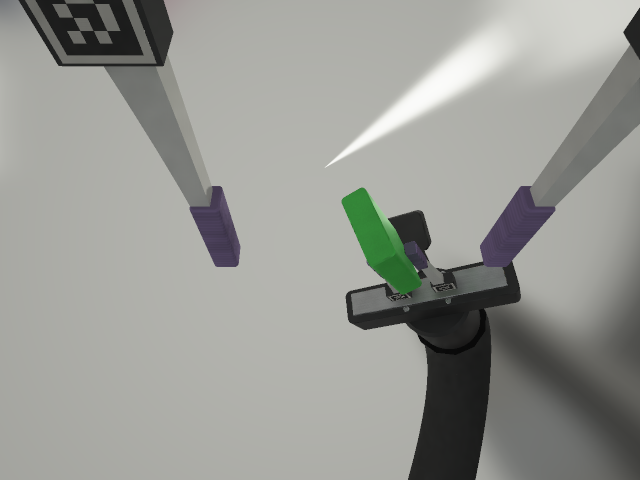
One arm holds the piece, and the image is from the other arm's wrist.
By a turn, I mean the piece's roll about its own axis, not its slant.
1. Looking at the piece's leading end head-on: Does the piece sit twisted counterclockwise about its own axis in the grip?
Yes
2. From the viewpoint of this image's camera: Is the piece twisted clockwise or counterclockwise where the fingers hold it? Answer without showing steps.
Counterclockwise
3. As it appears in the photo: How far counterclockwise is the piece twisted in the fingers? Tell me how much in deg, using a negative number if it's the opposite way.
15
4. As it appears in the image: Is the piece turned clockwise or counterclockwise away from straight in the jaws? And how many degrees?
Counterclockwise, 15°
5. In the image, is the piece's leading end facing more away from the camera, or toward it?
Toward
